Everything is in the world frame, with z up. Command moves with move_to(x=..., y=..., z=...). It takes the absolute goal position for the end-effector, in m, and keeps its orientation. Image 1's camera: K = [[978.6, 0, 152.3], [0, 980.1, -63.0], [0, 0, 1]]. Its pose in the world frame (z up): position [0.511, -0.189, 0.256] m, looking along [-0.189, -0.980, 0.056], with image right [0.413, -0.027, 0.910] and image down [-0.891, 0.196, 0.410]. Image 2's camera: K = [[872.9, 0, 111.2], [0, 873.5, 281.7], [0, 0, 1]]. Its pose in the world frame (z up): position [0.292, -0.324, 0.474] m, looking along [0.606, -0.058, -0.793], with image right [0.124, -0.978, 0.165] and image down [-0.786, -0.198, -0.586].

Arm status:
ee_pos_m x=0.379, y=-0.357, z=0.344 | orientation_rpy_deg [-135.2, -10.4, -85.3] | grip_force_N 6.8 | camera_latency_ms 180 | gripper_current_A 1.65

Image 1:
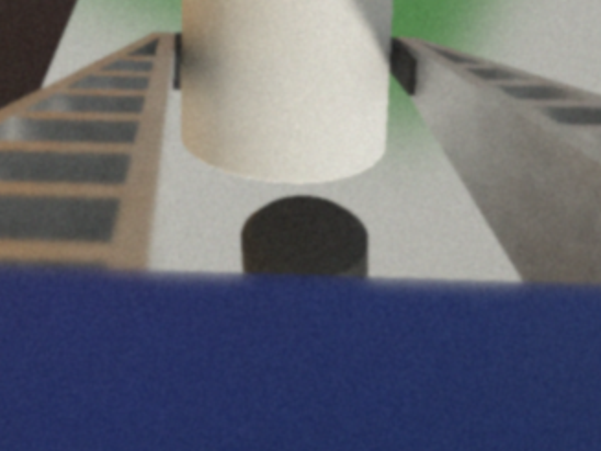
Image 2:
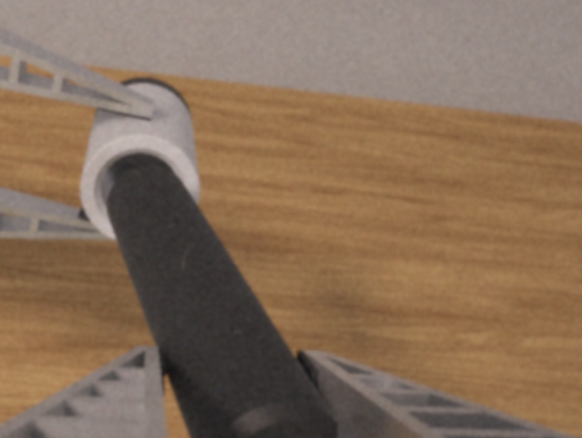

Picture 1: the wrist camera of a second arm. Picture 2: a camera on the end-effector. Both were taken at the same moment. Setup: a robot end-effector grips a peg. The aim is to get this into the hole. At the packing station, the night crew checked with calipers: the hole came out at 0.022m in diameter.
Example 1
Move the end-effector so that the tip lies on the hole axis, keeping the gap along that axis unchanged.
move_to(x=0.377, y=-0.356, z=0.340)
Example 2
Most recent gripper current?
1.65 A
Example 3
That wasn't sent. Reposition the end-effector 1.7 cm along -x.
move_to(x=0.362, y=-0.357, z=0.344)
